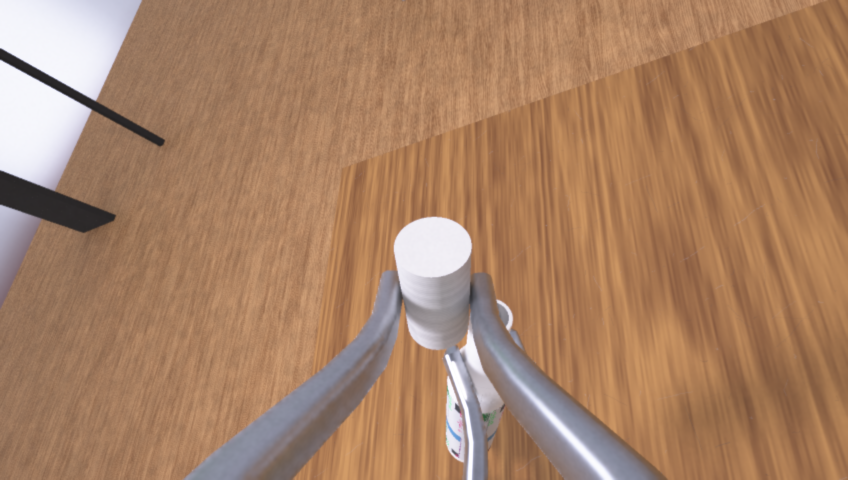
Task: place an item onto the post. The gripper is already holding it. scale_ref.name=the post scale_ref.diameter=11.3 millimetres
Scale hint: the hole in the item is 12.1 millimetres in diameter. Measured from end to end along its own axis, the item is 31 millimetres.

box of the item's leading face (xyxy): [408, 296, 468, 350]
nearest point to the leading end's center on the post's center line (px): [491, 315]
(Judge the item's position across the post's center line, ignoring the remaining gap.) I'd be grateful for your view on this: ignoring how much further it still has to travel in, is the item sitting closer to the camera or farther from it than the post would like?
closer
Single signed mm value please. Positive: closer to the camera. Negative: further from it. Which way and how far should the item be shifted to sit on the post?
-3.5
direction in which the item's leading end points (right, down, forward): [0.06, 0.63, 0.77]
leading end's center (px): [438, 322]
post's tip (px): [491, 316]
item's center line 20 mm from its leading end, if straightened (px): [437, 279]
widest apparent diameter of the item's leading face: 60 px
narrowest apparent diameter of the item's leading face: 53 px
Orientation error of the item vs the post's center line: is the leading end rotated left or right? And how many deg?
2 degrees right
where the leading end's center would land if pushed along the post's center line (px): [438, 323]
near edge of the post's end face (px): [490, 336]
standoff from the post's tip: 0.0004 m
